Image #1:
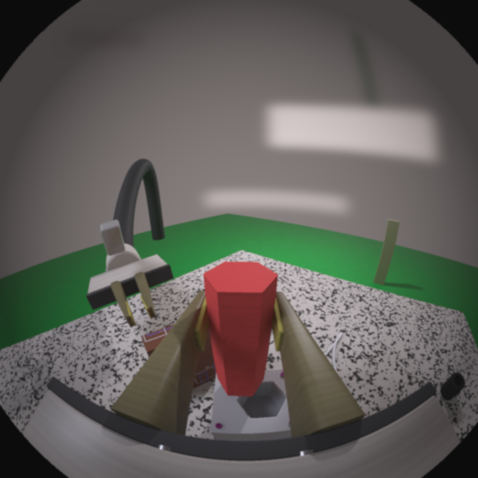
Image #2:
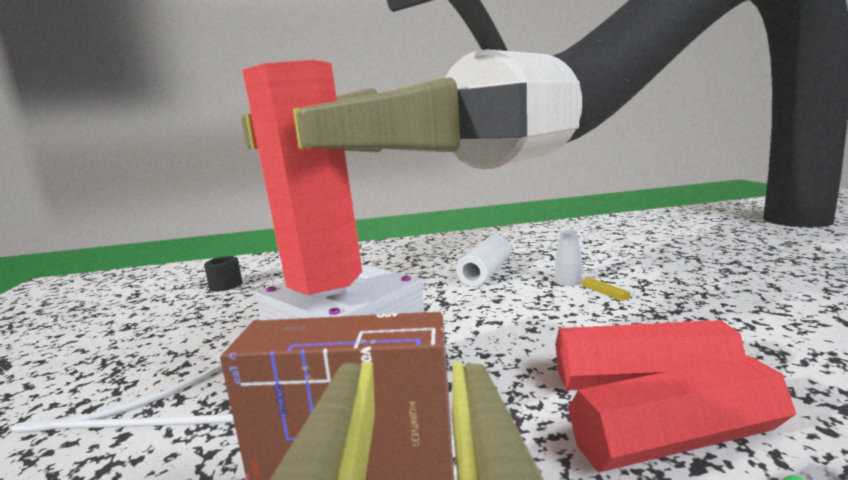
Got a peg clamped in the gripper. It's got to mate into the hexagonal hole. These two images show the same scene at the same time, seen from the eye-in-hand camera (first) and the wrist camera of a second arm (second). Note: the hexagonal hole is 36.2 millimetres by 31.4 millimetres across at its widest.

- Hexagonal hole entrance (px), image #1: (262, 399)
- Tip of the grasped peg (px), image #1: (240, 379)
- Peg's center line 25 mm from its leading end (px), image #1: (240, 361)
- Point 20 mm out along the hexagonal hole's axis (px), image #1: (264, 389)
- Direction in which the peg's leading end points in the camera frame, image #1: [-0.01, 0.95, 0.30]
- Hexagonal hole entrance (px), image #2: (331, 283)
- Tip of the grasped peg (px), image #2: (325, 279)
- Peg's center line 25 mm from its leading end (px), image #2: (316, 226)
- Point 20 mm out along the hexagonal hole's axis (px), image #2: (325, 245)
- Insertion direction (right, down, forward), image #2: [0.07, 0.96, 0.27]
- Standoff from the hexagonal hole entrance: 9.7 mm
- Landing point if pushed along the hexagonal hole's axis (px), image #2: (328, 299)
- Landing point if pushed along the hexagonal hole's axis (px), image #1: (240, 384)
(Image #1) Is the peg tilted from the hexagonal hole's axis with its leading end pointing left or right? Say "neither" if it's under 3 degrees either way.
neither
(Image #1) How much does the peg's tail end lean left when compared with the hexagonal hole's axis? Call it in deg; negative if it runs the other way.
-1
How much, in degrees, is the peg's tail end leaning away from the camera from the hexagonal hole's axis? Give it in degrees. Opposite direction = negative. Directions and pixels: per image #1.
2
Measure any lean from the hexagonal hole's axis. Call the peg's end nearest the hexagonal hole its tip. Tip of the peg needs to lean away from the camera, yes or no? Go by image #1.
Yes
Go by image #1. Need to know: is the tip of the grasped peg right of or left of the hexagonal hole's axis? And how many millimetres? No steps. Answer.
17.2 mm left
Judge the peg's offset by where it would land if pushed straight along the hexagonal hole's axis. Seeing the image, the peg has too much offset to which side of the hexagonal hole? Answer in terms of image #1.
The left
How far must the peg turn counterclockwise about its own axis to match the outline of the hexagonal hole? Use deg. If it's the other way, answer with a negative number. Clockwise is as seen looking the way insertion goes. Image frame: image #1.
1
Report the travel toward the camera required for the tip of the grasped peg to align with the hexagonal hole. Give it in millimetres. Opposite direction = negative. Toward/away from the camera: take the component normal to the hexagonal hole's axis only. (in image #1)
12.8
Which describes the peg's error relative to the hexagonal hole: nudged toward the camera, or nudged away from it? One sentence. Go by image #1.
It's nudged away from the camera.
